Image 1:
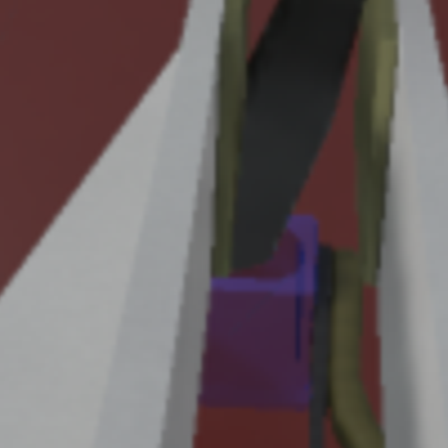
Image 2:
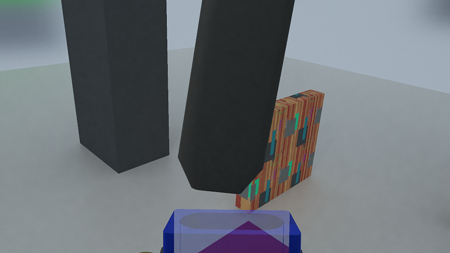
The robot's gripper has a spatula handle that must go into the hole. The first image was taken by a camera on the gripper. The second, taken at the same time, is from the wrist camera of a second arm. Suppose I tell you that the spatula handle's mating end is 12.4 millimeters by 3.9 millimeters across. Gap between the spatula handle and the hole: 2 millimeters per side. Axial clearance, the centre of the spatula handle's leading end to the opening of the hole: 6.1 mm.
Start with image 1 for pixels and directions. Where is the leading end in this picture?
[222, 263]
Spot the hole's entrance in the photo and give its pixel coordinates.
[242, 251]
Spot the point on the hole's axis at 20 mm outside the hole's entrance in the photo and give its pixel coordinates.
[240, 183]
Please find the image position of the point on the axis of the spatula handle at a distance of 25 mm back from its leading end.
[250, 188]
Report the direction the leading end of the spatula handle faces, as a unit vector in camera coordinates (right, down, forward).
[-0.16, 0.47, 0.87]
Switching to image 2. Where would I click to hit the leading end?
[216, 189]
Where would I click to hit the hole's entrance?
[231, 220]
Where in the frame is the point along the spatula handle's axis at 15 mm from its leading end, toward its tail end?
[234, 85]
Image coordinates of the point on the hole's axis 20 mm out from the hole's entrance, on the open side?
[233, 93]
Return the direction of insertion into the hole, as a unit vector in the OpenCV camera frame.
[-0.01, 1.00, 0.06]
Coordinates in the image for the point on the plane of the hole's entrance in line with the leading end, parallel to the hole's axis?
[216, 231]
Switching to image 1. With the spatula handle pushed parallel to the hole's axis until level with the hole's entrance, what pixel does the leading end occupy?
[223, 282]
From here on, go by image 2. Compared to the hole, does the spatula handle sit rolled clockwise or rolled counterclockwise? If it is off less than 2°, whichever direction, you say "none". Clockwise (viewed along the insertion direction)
Counterclockwise
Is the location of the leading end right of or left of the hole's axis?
Left
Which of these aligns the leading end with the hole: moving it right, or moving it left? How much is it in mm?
2.3 mm right
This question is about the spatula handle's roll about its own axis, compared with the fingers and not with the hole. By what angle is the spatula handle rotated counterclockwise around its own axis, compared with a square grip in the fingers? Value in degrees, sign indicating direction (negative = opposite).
12
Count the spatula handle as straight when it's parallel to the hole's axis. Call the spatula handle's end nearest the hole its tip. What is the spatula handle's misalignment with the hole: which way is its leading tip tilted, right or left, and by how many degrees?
Left, 9 degrees
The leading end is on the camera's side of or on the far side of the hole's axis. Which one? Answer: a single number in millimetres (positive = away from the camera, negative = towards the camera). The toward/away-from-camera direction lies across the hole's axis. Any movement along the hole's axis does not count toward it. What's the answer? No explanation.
-4.6
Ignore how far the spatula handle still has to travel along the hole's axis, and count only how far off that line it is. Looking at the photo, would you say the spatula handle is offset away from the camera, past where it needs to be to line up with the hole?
No
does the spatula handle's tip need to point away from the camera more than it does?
no
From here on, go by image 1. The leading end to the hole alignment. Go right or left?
Right
